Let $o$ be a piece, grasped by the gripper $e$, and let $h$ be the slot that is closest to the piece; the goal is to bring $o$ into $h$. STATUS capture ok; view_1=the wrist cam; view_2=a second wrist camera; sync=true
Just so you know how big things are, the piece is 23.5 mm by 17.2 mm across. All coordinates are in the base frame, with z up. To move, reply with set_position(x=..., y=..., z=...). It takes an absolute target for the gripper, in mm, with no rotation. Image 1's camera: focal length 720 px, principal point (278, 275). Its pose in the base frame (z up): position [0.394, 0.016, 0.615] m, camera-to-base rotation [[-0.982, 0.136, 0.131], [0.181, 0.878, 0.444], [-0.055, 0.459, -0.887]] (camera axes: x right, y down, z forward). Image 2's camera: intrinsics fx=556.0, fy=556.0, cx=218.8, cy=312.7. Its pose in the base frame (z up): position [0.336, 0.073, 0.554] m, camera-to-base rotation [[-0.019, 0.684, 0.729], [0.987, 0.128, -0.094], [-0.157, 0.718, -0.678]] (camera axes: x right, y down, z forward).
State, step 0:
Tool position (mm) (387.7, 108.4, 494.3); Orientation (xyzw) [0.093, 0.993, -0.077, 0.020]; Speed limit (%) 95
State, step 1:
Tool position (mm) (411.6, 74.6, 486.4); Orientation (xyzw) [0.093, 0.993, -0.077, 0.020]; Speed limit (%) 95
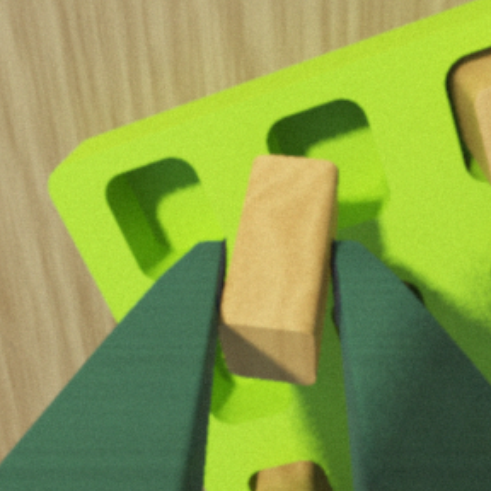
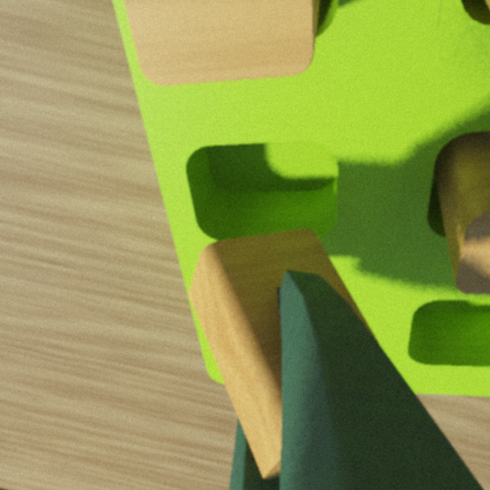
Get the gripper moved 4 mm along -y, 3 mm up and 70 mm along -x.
set_position(x=341.6, y=70.6, z=489.4)
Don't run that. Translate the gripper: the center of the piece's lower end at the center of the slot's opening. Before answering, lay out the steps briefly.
Now at (411.6, 74.6, 486.4)
Move by (-6.7, 0.3, -13.0)
x: 411.6 - 6.7 = 404.9
y: 74.6 + 0.3 = 74.9
z: 486.4 - 13.0 = 473.4
Final answer: set_position(x=404.9, y=74.9, z=473.4)
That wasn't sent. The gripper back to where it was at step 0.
set_position(x=387.7, y=108.4, z=494.3)
